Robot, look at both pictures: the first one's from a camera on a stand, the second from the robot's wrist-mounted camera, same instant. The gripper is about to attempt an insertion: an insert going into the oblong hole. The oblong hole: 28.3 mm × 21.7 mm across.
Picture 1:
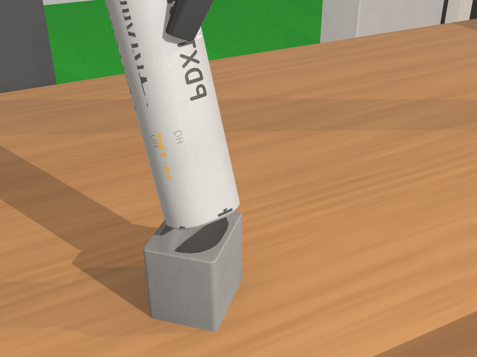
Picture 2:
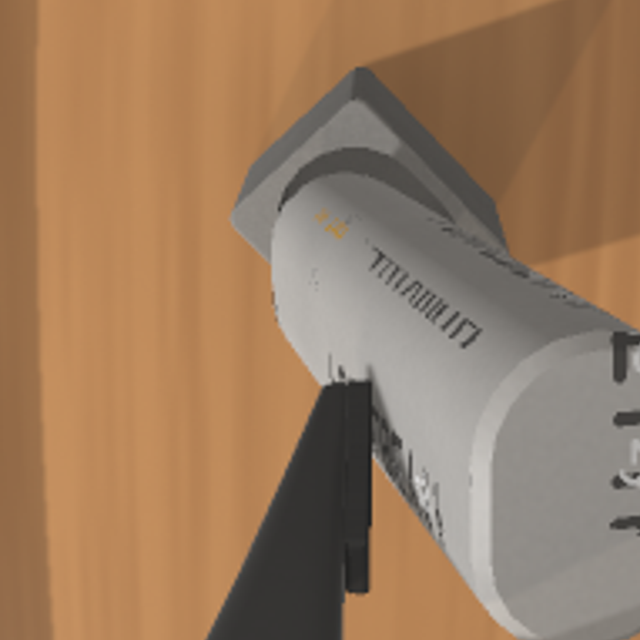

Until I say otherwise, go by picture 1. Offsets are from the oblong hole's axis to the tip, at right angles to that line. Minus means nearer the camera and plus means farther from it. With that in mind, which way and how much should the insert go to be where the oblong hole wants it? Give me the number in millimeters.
+2.6 mm

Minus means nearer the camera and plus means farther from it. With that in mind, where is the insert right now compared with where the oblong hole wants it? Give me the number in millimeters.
-2.6 mm

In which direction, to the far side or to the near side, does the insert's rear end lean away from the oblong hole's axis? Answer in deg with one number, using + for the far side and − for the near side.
10.0

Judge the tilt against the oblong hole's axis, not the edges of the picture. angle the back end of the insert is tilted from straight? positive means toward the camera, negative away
-10.0°

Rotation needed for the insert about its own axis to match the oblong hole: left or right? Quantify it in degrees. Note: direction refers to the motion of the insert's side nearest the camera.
43.1° right

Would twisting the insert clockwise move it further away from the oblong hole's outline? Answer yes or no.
Yes

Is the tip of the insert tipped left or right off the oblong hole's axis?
Right

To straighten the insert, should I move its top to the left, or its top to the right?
Top to the right

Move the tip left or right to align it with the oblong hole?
Left

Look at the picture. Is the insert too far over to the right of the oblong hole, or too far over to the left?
right

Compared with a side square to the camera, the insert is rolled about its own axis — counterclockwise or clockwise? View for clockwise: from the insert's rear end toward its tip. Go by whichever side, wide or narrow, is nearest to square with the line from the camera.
Counterclockwise
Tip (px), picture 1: (203, 214)
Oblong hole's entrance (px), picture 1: (194, 229)
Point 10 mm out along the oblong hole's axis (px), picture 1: (193, 205)
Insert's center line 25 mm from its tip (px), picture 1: (186, 145)
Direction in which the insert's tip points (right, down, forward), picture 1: [0.20, 0.92, 0.33]
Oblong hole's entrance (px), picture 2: (370, 239)
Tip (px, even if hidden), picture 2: (342, 267)
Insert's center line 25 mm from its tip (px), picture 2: (385, 307)
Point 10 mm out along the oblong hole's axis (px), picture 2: (369, 259)
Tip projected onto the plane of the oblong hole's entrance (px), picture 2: (344, 252)
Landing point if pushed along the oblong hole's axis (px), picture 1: (204, 233)
